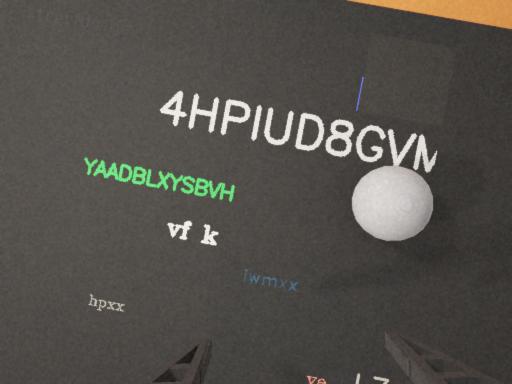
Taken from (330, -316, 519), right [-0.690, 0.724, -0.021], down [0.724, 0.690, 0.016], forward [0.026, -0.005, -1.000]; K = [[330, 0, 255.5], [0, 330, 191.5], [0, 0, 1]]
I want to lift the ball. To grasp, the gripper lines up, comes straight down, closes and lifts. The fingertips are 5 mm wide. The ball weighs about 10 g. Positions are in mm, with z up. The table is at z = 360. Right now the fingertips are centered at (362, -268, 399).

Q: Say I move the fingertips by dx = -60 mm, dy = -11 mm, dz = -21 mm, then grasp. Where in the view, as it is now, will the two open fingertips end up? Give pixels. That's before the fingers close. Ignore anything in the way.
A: (296, 203) and (445, 196)

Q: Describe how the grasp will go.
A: It's held firmly, and lifts cleanly.

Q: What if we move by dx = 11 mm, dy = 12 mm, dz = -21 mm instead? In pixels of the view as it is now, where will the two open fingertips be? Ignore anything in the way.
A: (221, 361) and (369, 356)

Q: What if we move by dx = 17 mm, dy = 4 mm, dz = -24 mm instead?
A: (199, 353) and (342, 347)

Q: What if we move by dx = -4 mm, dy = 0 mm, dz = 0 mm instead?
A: (219, 337) and (393, 331)
